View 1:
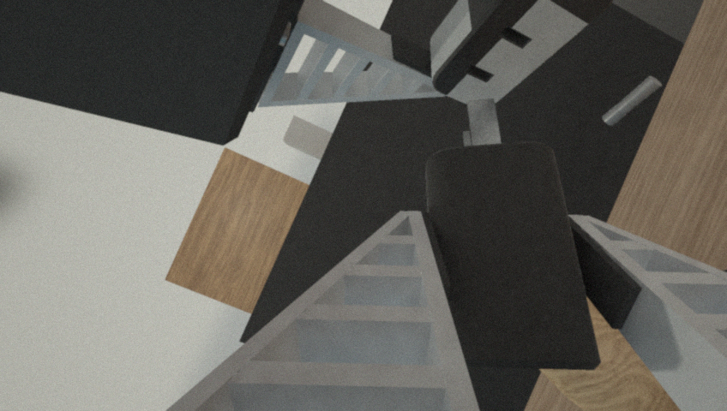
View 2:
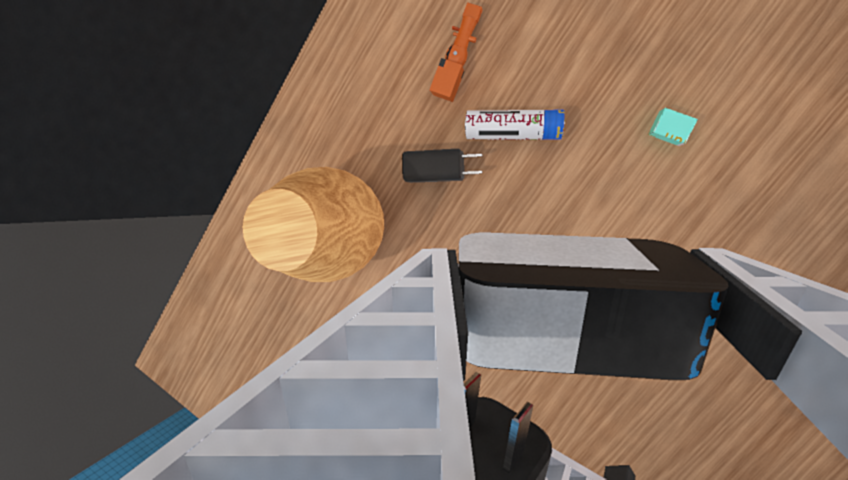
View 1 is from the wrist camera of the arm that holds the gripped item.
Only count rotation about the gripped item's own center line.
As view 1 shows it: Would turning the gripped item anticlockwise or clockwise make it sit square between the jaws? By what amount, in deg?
clockwise, 10°
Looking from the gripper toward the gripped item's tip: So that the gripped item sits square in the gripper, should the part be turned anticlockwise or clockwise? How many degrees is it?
clockwise, 10°
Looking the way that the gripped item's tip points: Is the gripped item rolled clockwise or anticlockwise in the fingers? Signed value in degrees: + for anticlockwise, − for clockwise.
10
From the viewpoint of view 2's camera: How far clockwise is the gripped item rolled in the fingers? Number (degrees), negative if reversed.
10
